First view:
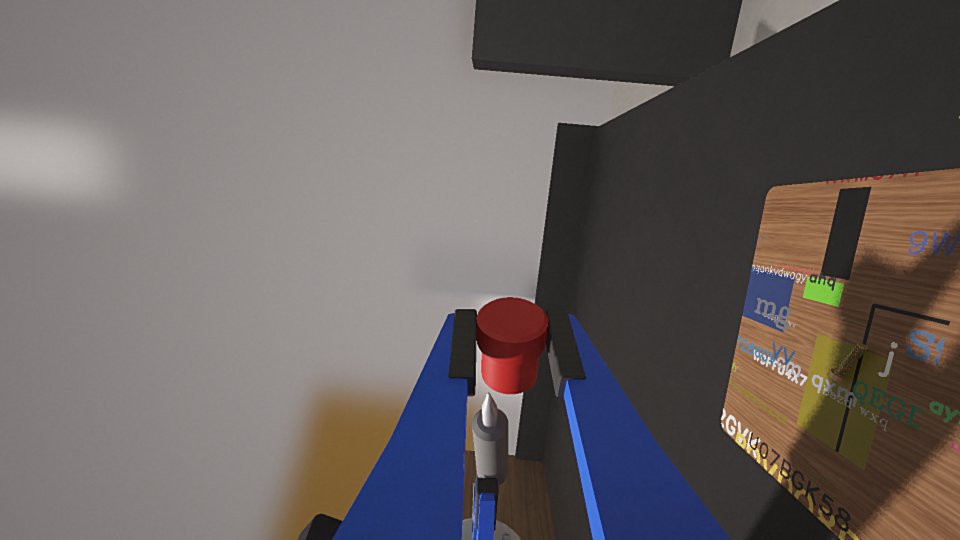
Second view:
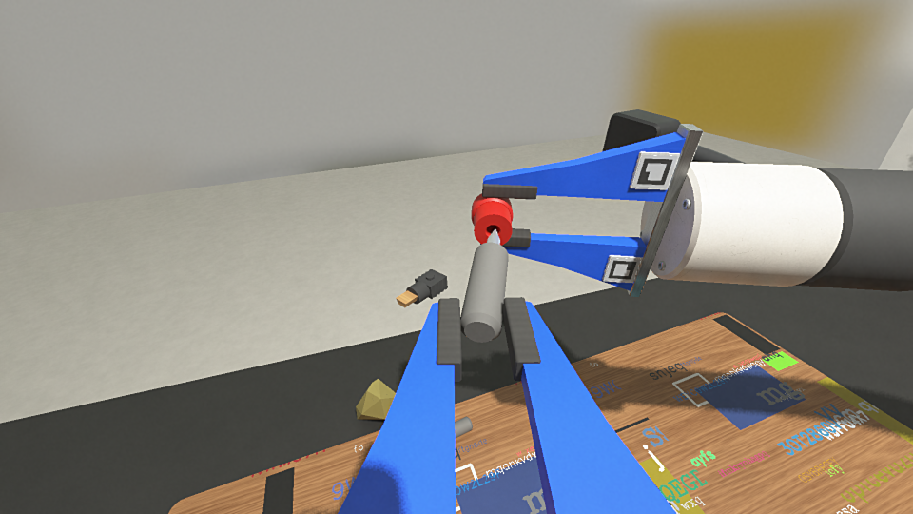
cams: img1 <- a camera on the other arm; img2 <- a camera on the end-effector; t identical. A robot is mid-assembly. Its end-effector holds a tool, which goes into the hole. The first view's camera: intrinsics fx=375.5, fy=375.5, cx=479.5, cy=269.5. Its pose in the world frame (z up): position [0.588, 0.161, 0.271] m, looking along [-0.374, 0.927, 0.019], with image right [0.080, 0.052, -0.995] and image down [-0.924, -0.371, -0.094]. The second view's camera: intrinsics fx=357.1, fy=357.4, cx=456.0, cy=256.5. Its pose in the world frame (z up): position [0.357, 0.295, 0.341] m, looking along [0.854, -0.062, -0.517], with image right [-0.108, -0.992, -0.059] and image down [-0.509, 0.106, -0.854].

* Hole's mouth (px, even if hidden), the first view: (508, 372)
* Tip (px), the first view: (488, 393)
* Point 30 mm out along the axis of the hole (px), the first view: (505, 429)
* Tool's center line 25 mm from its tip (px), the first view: (490, 431)
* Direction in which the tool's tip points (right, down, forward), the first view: [-0.04, -0.79, -0.62]
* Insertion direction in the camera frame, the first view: [0.00, -0.86, -0.52]
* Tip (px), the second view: (495, 230)
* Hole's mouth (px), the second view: (492, 231)
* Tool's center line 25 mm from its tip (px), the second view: (489, 264)
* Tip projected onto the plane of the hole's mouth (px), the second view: (494, 219)
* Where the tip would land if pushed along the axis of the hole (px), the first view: (489, 373)
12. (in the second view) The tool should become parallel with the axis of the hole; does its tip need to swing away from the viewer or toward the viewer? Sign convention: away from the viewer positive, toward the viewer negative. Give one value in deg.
2
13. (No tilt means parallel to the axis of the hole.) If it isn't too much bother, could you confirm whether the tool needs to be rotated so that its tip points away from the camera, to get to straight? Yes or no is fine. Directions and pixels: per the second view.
Yes
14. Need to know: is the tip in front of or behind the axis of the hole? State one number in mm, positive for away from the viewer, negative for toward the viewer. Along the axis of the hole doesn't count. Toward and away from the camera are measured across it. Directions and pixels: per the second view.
-6.5
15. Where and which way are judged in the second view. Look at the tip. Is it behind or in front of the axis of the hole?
In front
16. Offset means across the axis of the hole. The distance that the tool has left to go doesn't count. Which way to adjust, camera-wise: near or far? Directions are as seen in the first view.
Far.
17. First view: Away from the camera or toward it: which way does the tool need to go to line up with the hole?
away
